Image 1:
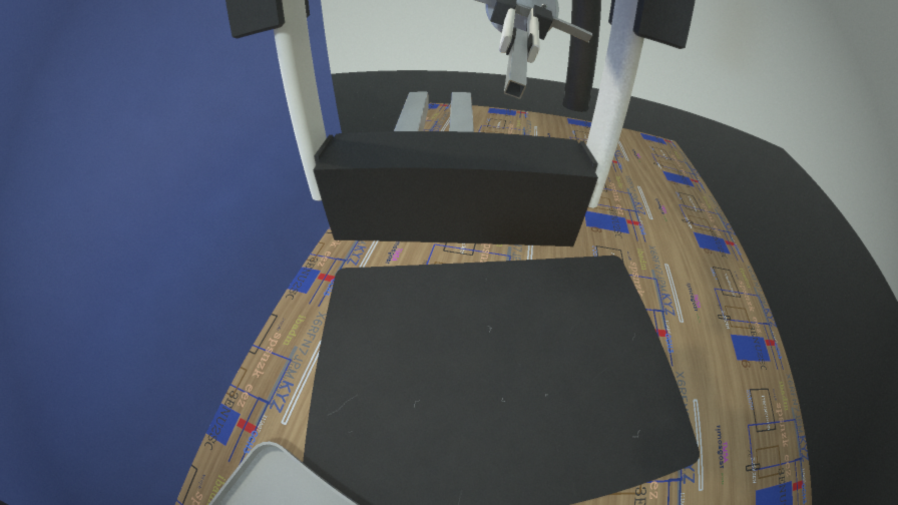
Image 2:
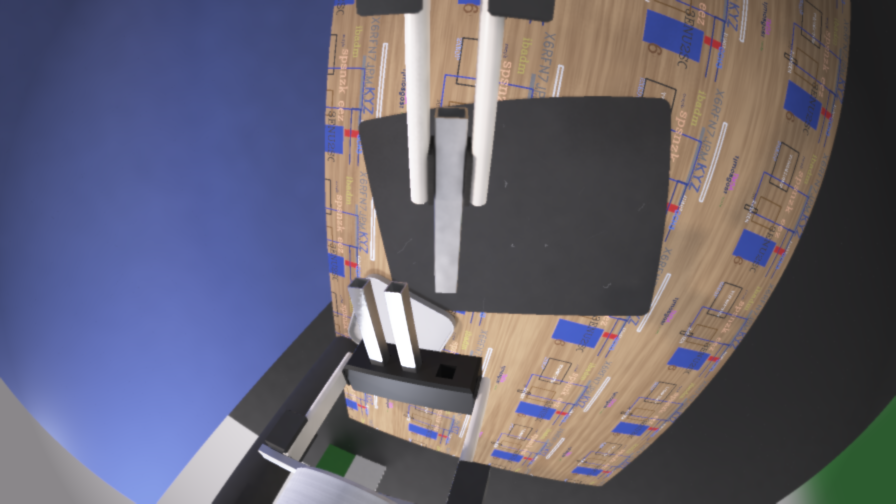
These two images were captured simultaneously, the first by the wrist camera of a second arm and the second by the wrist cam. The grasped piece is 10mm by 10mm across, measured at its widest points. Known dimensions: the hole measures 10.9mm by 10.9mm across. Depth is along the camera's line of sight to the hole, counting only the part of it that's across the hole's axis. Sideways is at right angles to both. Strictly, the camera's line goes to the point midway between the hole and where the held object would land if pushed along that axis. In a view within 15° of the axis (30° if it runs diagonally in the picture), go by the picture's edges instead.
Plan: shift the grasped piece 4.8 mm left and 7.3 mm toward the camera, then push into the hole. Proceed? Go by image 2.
No. That move goes the wrong way. Tilt the grasped piece's tail end 4° left and 16° away from the camera, pivoting on its tip. Roll it 13° clockwise, as seen from its tail end. Shift the grasped piece 4.8 mm left and 7.3 mm away from the camera. Then slide it straight in.
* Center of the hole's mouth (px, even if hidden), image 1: [520, 161]
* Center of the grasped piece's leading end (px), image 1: [514, 89]
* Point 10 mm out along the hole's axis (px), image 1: [516, 148]
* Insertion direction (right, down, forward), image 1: [-0.03, 0.73, -0.68]
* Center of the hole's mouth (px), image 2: [446, 371]
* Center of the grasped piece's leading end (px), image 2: [446, 284]
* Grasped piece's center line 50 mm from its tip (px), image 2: [448, 195]
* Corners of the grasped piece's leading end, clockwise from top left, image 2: [435, 275], [456, 276], [456, 293], [434, 292]
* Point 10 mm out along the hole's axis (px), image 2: [444, 360]
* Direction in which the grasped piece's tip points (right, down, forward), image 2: [-0.02, 0.71, 0.71]
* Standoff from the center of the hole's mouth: 70.4 mm
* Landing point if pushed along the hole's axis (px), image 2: [455, 379]
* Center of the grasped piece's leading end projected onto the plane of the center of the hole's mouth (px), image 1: [540, 151]
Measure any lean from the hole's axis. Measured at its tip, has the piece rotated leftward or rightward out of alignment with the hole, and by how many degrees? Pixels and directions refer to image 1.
Leftward, 14°
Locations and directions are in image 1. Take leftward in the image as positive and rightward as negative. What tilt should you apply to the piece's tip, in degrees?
-14°
